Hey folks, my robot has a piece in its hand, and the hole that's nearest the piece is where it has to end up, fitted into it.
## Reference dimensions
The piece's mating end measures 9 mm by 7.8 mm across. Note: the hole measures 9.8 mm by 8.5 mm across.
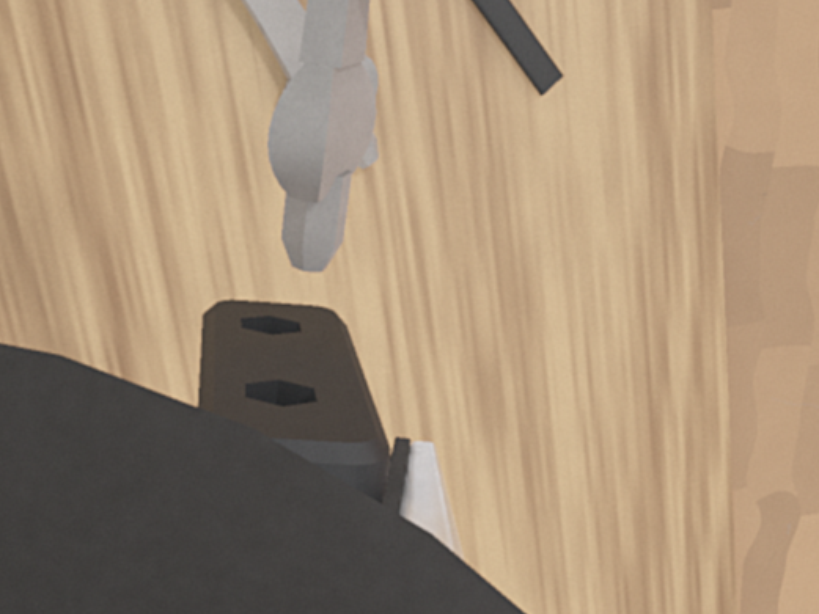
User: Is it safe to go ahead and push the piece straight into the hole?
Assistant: Not yet. Swing the piece's back end 3.2° away from the viewer, pivoting on its tip. Roll it 21.1° anticlockwise, as seen from its back end. Shift the piece 5 mm to the left and 2 mm toward the viewer. Then push it straight in.
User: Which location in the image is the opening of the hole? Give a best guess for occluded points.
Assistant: (270,325)
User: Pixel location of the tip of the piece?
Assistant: (309,267)
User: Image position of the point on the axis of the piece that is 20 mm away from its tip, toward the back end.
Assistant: (326,119)
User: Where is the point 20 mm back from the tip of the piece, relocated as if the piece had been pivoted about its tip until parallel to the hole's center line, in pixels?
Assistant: (322,118)
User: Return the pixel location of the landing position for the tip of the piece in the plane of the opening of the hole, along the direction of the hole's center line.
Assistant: (303,324)
